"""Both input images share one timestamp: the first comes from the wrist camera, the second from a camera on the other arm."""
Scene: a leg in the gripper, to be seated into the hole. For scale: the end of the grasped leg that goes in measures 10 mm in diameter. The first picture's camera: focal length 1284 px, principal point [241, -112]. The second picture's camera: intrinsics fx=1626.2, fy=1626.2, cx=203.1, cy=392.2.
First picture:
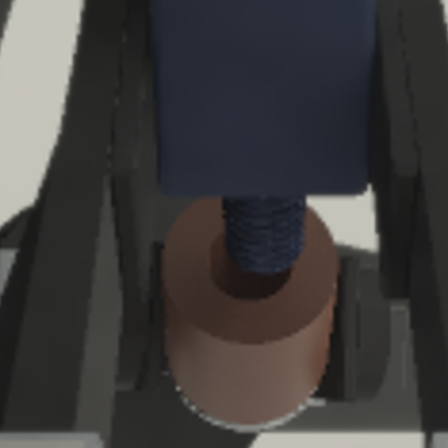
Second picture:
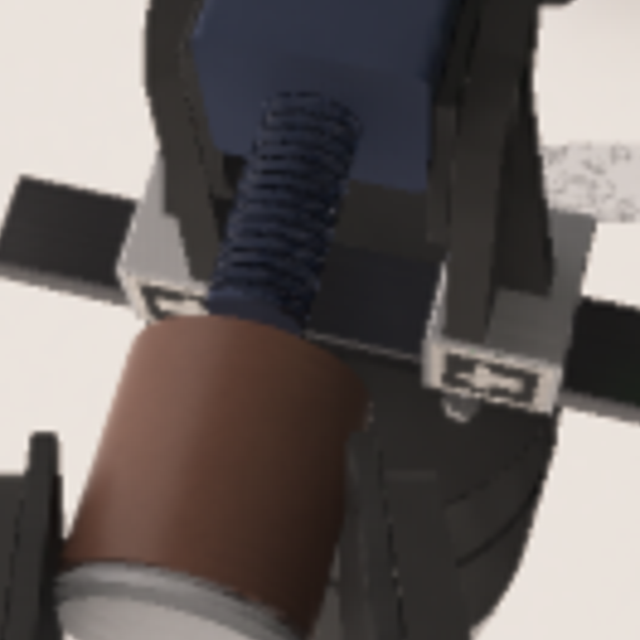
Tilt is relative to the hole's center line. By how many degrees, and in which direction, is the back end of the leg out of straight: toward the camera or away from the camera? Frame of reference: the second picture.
8°, toward the camera
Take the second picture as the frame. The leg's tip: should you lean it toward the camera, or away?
toward
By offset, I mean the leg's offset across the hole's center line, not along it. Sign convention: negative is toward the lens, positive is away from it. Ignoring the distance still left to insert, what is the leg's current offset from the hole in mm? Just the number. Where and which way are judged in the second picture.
2
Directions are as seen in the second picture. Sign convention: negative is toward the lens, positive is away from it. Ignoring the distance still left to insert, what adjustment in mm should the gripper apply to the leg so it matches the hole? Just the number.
-2
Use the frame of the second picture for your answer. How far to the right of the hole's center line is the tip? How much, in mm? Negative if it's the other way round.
-1
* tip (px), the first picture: [264, 242]
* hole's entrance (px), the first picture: [250, 260]
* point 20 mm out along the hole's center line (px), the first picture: [253, 170]
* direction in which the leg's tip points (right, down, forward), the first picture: [0.02, 0.81, 0.59]
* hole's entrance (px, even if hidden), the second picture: [249, 382]
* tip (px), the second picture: [253, 319]
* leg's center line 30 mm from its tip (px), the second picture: [336, 41]
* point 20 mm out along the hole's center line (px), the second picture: [303, 199]
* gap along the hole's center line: 7 mm
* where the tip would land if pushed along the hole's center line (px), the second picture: [233, 386]
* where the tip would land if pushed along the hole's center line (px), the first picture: [262, 272]
